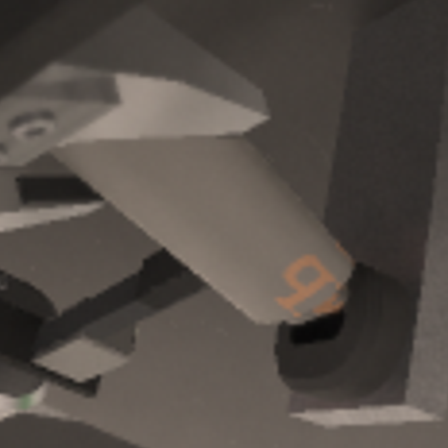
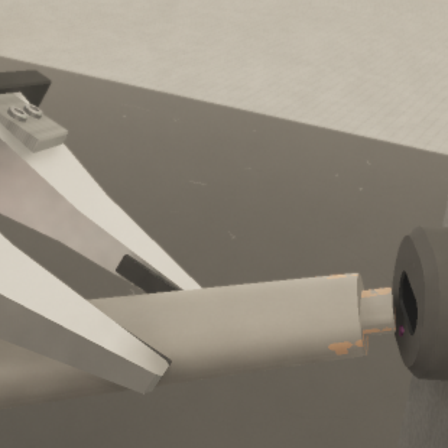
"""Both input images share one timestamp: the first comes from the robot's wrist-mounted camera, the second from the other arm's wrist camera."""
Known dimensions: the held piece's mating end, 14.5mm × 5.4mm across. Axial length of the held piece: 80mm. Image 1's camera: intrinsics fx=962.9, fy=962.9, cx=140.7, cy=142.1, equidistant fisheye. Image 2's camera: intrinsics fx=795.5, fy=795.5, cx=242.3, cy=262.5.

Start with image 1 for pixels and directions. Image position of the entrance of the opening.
(315, 325)
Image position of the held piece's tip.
(318, 306)
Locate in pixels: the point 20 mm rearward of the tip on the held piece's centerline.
(248, 239)
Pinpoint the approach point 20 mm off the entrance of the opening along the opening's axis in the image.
(228, 290)
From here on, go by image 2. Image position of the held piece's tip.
(394, 309)
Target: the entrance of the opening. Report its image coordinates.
(407, 302)
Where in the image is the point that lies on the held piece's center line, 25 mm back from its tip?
(260, 325)
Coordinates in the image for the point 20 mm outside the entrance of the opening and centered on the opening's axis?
(296, 296)
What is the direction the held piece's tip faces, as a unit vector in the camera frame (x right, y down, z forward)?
[0.97, -0.14, -0.21]
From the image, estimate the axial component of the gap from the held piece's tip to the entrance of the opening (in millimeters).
2 mm
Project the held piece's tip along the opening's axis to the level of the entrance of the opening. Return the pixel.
(403, 309)
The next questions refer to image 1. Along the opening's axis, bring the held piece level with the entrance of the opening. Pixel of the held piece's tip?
(325, 309)
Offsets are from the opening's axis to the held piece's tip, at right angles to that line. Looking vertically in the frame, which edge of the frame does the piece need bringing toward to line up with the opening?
The bottom edge
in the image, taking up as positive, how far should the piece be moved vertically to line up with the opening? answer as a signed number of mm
-3 mm
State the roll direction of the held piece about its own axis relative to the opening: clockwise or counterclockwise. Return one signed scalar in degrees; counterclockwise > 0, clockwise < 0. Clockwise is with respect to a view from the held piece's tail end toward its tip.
14.3
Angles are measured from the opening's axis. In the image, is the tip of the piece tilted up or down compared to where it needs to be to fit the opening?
down
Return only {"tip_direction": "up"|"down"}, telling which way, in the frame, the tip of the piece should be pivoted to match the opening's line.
{"tip_direction": "up"}
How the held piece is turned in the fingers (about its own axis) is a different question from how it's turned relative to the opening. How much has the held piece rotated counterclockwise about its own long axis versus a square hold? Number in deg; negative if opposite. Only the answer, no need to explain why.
0.0
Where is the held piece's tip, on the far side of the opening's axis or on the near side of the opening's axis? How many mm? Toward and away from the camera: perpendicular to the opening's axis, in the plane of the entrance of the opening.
Near side, 1 mm
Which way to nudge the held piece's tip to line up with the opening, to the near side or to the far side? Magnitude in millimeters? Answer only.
Far side, 1 mm
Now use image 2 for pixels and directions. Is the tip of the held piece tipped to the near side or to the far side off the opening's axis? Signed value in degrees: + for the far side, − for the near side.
-14.4
